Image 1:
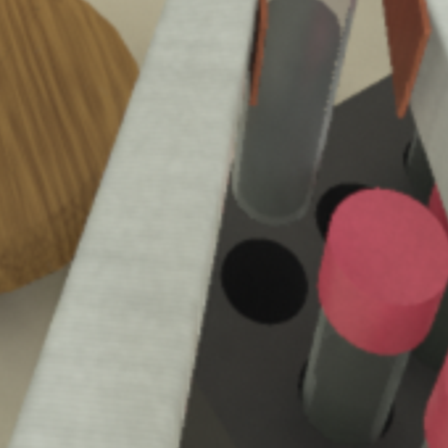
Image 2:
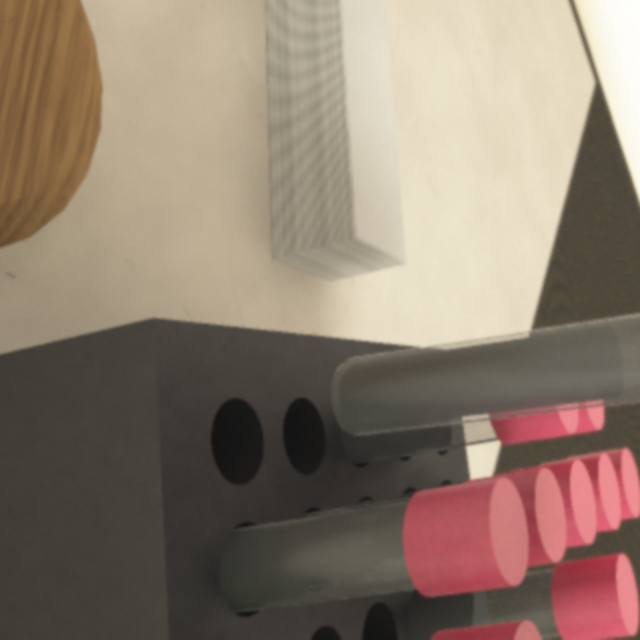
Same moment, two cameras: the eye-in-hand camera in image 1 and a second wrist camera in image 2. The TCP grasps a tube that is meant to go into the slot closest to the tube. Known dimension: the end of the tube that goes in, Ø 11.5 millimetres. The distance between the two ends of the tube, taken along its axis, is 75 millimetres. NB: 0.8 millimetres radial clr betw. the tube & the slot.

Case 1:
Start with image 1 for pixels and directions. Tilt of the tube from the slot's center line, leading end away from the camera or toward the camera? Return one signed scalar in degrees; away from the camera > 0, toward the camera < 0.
+4
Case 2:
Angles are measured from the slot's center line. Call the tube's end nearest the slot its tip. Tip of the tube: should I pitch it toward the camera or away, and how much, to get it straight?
Toward, 4°
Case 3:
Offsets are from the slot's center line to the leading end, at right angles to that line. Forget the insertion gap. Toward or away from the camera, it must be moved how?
Toward the camera
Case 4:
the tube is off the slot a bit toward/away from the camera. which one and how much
away, 3.9 mm
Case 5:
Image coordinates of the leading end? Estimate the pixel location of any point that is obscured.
[271, 189]
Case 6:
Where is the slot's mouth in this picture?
[264, 280]
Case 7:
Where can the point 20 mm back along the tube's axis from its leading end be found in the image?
[283, 118]
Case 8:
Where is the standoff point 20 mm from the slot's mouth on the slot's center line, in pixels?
[275, 211]
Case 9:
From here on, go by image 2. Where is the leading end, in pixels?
[350, 397]
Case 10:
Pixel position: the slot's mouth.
[238, 441]
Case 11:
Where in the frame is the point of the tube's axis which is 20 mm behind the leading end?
[470, 380]
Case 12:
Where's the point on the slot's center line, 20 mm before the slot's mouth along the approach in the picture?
[354, 419]
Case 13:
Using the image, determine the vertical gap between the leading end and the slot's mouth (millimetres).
18.5
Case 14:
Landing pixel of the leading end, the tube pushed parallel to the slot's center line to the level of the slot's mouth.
[245, 417]
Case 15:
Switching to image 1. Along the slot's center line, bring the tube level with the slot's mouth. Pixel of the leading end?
[261, 253]
